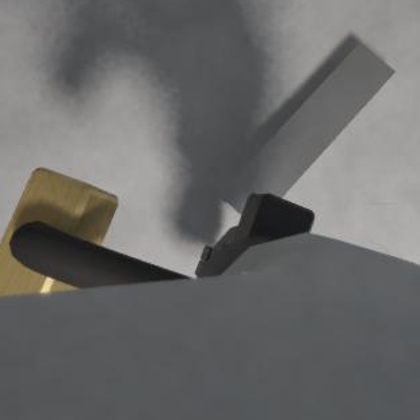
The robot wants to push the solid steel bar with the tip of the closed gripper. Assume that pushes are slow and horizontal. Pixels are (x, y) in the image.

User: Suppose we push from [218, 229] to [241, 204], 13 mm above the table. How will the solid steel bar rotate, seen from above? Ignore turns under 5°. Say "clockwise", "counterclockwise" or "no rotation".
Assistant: no rotation
